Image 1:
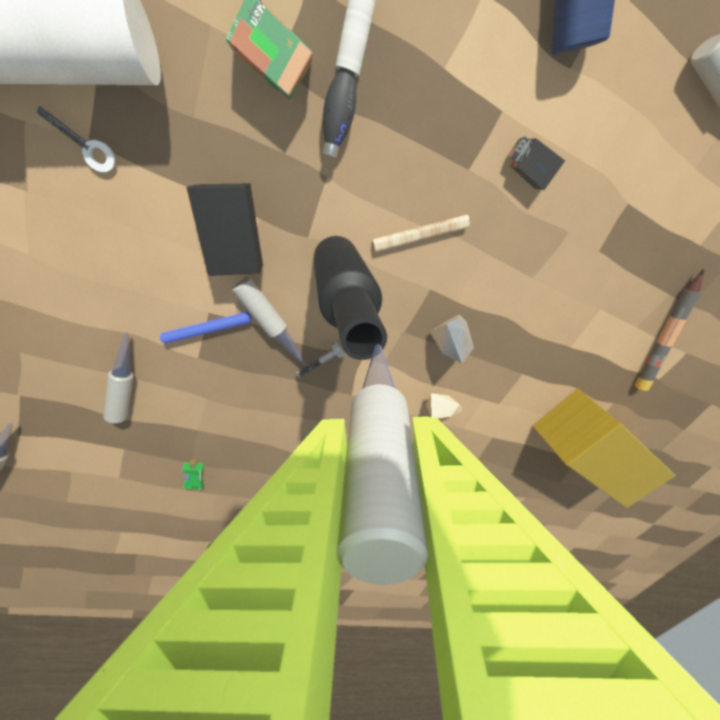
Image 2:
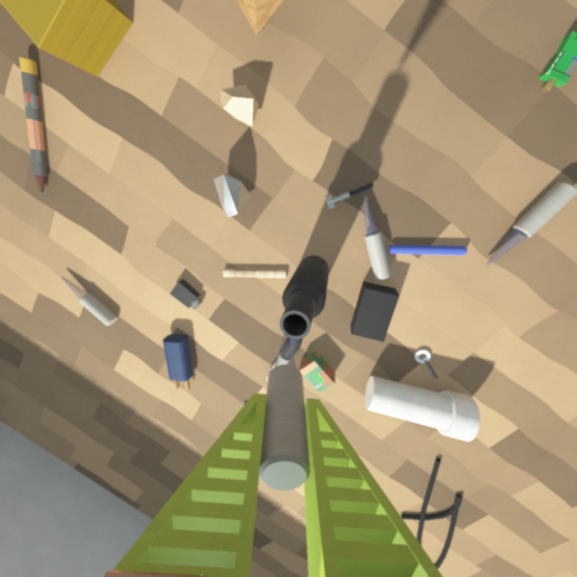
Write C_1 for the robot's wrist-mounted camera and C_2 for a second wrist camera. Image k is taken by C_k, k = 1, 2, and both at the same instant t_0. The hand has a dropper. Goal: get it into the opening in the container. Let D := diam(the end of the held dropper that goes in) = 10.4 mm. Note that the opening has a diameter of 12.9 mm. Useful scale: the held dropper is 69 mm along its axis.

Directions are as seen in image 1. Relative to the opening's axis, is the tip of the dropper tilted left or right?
Right
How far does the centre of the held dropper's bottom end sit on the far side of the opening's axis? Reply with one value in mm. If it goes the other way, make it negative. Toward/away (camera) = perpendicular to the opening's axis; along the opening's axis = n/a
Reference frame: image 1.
-0.5
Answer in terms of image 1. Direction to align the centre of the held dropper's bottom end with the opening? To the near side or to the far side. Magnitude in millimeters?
0.5 mm to the far side
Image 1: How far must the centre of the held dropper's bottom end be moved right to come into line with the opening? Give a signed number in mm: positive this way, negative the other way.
-3.4
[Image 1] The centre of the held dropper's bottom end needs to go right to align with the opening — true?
No
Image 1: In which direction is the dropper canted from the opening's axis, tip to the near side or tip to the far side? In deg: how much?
5° to the far side
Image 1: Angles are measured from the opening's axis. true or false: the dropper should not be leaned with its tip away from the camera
true
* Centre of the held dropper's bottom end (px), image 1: (378, 347)
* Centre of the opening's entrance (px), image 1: (364, 339)
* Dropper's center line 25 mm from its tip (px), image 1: (378, 391)
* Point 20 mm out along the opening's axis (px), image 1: (374, 370)
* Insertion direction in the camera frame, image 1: [-0.15, -0.50, 0.85]
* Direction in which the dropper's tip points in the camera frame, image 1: [0.04, -0.49, 0.87]
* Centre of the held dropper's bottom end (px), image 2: (285, 334)
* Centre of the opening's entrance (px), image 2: (294, 325)
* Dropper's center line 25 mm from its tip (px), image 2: (285, 367)
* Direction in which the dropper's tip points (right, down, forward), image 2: [-0.01, -0.38, 0.93]
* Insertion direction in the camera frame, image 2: [0.17, -0.32, 0.93]
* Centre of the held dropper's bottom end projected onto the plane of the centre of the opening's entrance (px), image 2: (288, 326)
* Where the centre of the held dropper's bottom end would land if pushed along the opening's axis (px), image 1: (372, 334)
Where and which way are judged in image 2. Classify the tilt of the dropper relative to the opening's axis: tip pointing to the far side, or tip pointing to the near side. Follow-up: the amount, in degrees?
0°
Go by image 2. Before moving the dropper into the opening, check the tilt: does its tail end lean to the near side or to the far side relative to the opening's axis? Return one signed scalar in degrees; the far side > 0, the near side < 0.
0
